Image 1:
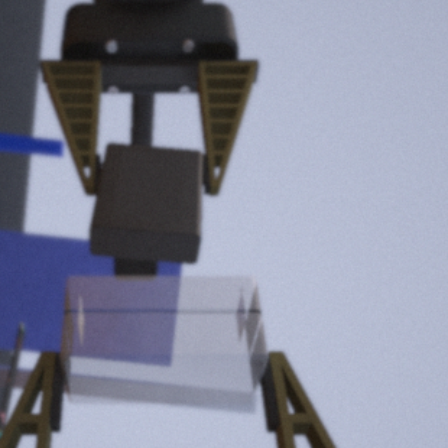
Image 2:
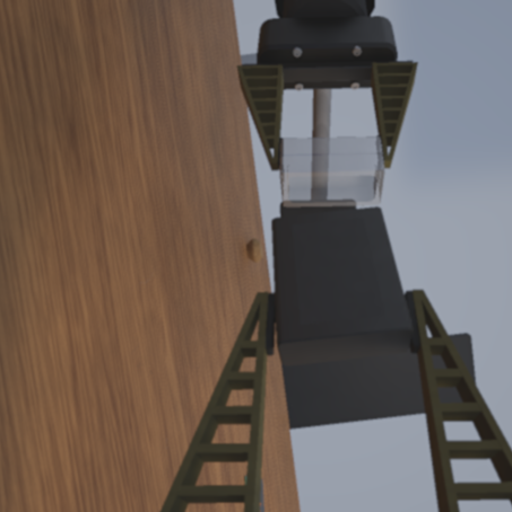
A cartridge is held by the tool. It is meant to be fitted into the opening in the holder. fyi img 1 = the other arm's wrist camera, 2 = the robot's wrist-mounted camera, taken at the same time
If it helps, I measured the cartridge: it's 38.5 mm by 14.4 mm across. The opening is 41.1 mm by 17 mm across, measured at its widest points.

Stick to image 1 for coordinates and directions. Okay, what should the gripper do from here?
Tilt the cartridge's back end 5 degrees left and 4 degrees towards the camera, pivoting on its leading end. Turn it 2 degrees clockwise, as seen from its back end. Move the cartridge 4.4 mm right and 28.6 mm towards the camera. Then push it straight in.
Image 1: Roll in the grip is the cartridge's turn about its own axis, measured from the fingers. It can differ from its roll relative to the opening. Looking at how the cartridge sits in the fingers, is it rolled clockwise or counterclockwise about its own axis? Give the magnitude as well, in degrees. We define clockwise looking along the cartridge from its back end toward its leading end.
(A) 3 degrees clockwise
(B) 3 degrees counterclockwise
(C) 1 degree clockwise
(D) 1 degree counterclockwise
B
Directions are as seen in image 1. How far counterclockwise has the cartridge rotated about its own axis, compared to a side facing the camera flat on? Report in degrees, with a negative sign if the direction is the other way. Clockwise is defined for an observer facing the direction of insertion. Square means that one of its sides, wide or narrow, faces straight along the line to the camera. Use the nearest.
-1
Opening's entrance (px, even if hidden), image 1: [160, 303]
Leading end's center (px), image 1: [144, 246]
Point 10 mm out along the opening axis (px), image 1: [159, 273]
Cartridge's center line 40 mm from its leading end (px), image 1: [152, 175]
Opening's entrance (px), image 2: [331, 189]
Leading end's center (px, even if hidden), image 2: [327, 225]
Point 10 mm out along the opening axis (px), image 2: [332, 205]
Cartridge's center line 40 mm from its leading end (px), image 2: [341, 320]
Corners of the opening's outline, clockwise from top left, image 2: [286, 176], [378, 175], [374, 201], [288, 203]
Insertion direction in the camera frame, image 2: [-0.01, -0.82, 0.57]
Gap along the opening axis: 46.4 mm
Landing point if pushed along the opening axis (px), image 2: [324, 140]
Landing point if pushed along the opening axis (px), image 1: [145, 360]
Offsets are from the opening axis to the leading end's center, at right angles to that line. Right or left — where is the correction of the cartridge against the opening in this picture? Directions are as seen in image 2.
Right
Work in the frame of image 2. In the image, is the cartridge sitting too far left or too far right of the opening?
Left
